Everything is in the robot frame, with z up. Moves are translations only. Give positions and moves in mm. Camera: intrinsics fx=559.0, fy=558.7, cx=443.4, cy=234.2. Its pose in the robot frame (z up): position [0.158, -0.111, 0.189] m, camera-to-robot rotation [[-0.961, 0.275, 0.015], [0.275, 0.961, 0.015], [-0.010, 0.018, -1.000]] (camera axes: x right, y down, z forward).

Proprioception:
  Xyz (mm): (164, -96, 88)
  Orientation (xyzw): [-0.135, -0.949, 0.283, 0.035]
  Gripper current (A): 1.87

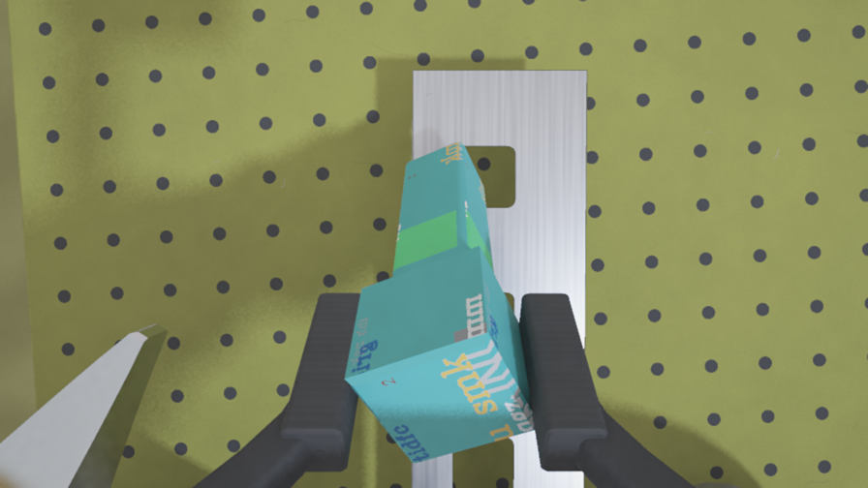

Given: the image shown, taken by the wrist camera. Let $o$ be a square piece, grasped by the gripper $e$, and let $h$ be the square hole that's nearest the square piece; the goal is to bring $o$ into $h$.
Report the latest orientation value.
[-0.135, -0.949, 0.283, 0.035]

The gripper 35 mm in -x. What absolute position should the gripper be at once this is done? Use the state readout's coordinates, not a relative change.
(129, -96, 88)

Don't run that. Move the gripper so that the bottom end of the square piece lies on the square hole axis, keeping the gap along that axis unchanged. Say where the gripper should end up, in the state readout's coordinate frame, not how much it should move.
(153, -94, 88)
